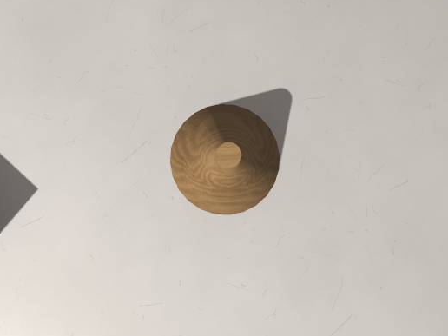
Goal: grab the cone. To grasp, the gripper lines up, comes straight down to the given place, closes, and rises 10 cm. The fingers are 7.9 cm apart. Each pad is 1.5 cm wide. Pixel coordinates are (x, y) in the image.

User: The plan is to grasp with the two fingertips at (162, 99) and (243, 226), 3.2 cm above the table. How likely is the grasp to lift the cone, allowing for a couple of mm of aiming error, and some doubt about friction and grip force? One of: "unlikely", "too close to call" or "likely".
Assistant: too close to call
